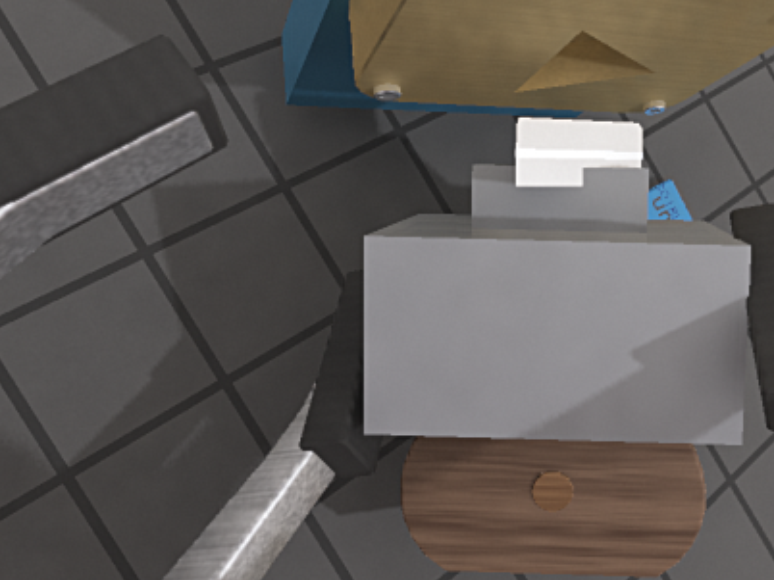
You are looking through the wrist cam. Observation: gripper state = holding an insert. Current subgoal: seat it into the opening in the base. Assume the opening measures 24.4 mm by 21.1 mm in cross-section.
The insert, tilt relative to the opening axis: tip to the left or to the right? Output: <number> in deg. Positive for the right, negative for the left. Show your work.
Tip at x=562, y=121
50 mm back along its center line: x=555, y=408
If it were straight, that would be at x=602, y=423
The difference has a component of 48.4 px to the left
At about 6.01 px/mm, that's 48.4 / 6.01 = 8.1 mm
Its tail end leans asin(8.1 / 50) = 9° that way, so its tip points to the right
Final answer: 9

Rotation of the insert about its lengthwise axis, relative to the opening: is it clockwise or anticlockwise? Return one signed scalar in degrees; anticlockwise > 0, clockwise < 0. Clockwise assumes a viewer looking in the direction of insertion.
29

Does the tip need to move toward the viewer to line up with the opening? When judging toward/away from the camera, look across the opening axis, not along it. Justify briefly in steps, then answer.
Tip at x=562, y=121, opening at x=584, y=67
Gap along the axis ≈ 6.5 mm
Pushed straight in, it lands at x=557, y=85
Its miss has a component of 14.2 px away from the viewer
Scale that way ≈ 2.2 px/mm
Offset = 14.2 / 2.2 = 6.5 mm
Final answer: Yes

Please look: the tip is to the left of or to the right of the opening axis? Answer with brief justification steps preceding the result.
Tip at x=562, y=121, opening at x=584, y=67
Gap along the axis ≈ 6.5 mm
Pushed straight in, it lands at x=557, y=85
Its miss has a component of 28.8 px to the left
Scale that way ≈ 6.0 px/mm
Offset = 28.8 / 6.0 = 4.8 mm
Final answer: Left

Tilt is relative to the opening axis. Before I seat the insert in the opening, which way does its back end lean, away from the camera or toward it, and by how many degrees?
Away from the camera, by 16 degrees.

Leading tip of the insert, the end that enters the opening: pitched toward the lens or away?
Toward the lens
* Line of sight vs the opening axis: 68 degrees
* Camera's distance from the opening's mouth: 12.8 cm
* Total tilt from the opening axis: 18 degrees
